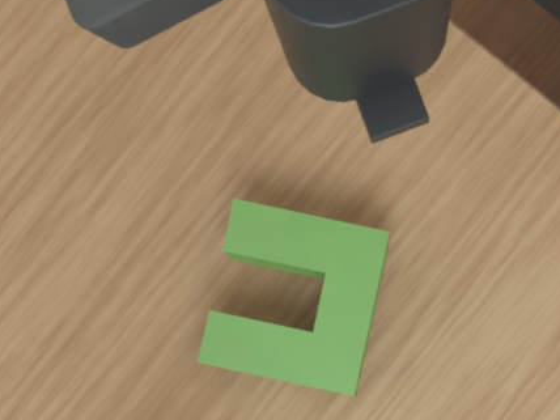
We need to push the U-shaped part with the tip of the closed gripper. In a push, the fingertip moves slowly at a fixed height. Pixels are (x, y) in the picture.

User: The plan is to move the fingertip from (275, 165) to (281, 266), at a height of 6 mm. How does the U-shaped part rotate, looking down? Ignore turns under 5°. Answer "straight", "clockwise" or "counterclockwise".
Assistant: counterclockwise
